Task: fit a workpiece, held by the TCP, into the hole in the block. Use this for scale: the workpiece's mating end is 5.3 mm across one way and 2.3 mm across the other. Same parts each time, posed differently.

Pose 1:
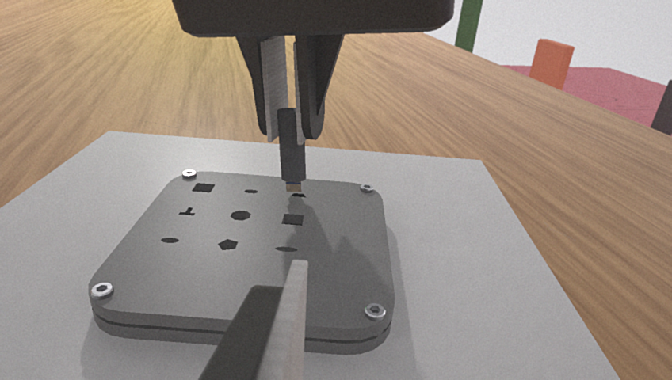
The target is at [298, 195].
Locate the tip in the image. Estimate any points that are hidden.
[294, 190]
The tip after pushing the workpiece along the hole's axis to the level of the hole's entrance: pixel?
[294, 194]

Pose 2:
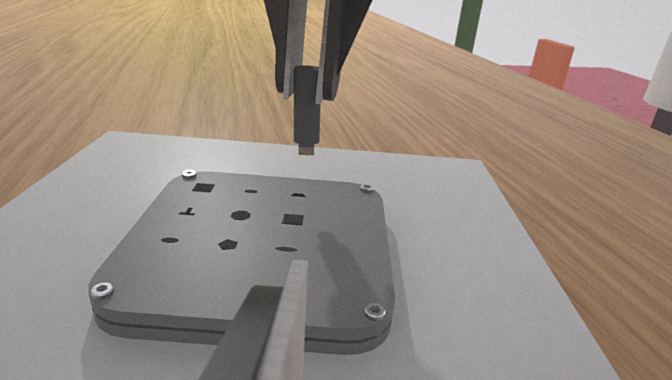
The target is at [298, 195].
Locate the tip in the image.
[306, 154]
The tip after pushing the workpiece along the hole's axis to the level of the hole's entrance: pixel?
[304, 195]

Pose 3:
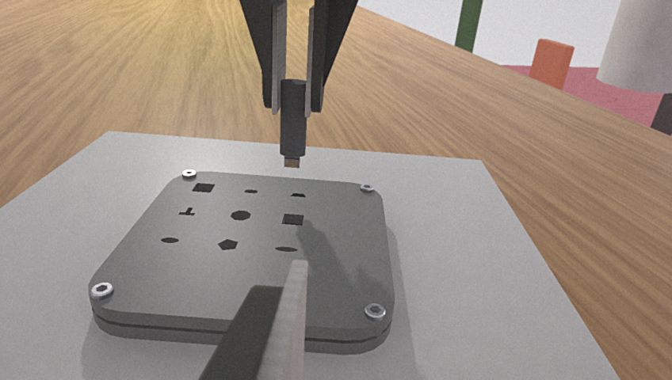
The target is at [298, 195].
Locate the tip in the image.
[292, 166]
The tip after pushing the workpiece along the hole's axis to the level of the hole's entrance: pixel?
[291, 195]

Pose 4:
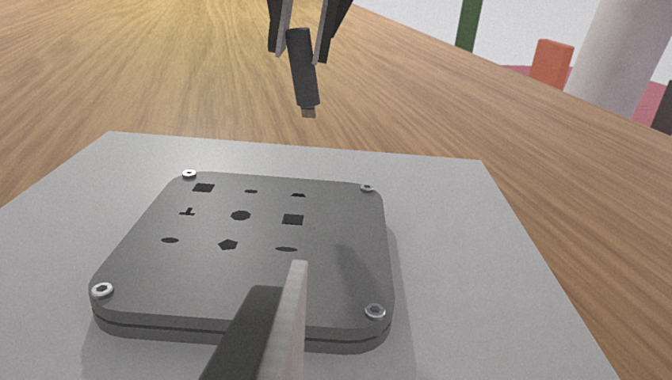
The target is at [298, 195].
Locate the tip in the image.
[310, 116]
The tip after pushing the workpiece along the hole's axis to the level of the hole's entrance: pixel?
[307, 184]

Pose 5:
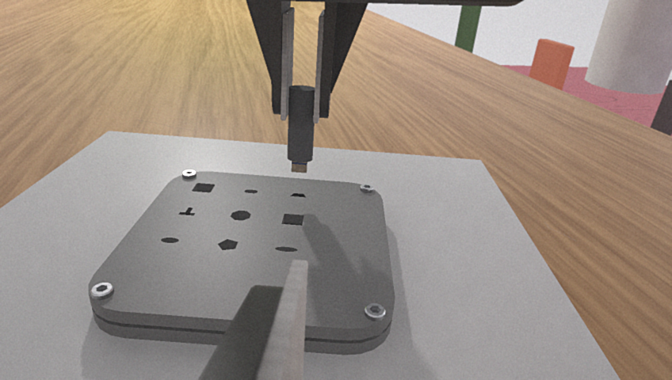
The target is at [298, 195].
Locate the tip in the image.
[299, 171]
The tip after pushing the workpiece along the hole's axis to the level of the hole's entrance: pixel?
[298, 195]

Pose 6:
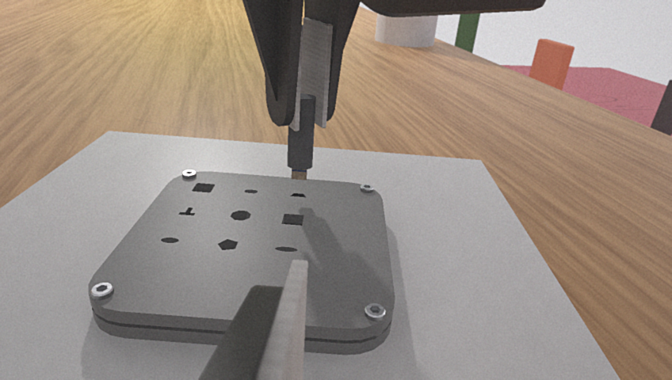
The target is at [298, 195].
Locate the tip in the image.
[299, 178]
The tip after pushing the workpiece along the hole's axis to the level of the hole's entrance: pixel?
[298, 195]

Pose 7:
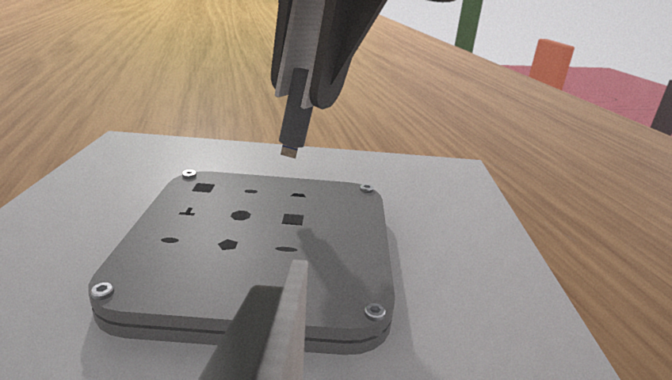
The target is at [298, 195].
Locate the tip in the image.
[288, 155]
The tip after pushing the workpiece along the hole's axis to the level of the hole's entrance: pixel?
[287, 194]

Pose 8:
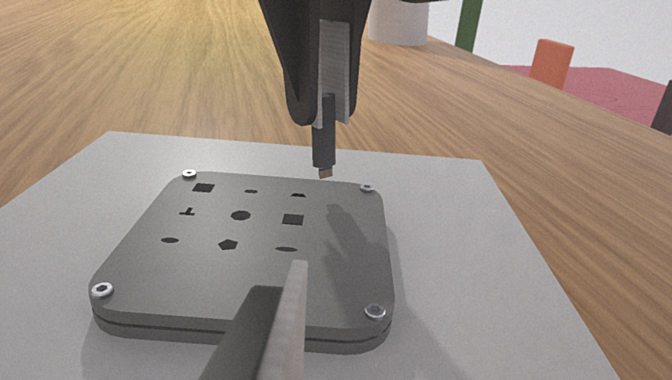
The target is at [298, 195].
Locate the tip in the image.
[324, 176]
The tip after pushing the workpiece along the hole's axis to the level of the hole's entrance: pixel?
[323, 192]
